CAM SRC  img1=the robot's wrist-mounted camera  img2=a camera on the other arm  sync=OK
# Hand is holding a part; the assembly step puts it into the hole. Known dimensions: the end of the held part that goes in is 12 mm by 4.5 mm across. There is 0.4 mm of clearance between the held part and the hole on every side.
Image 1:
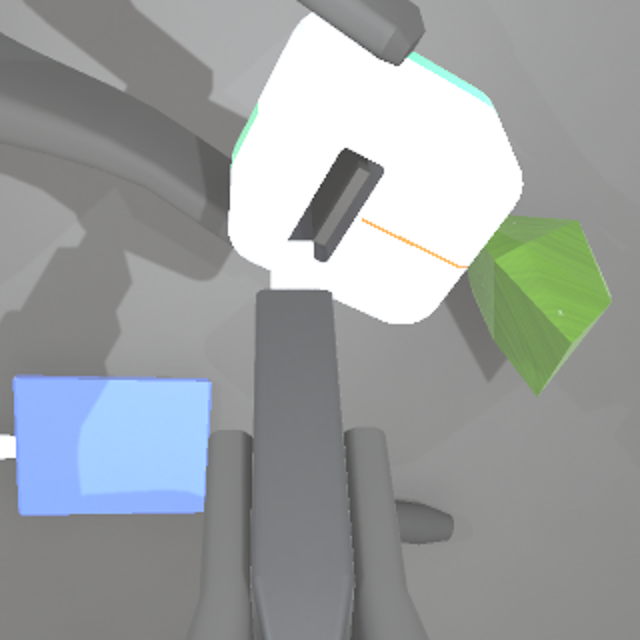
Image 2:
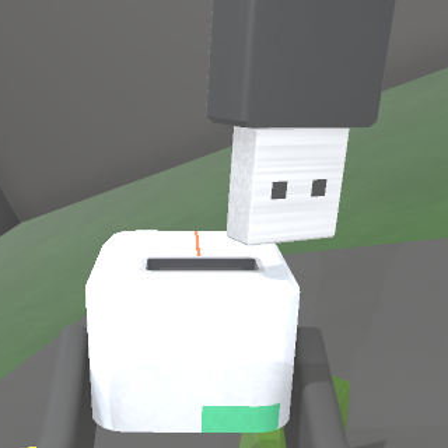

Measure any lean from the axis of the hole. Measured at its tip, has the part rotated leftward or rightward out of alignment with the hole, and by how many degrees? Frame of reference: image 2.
Leftward, 2°
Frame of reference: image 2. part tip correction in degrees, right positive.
2
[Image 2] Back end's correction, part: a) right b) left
b
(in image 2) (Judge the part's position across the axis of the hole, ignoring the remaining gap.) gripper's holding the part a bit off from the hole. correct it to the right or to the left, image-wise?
to the left
